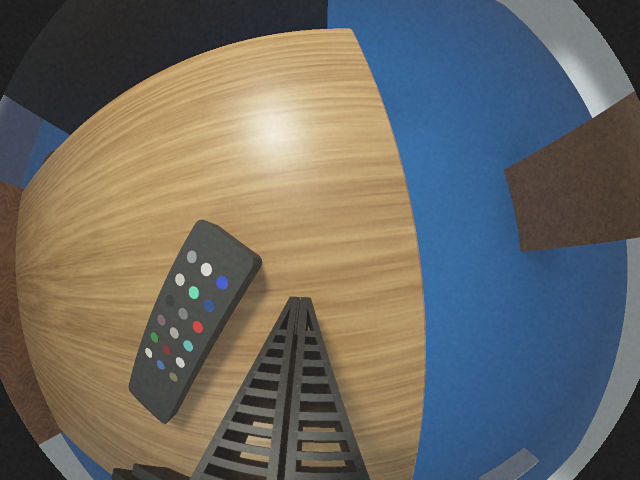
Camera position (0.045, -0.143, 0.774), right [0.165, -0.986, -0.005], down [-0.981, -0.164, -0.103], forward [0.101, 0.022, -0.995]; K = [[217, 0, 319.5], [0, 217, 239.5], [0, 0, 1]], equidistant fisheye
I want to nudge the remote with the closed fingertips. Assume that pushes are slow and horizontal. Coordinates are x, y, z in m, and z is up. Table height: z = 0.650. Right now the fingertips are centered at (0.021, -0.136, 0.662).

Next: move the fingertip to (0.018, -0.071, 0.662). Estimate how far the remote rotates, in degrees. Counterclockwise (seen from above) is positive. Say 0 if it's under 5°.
20
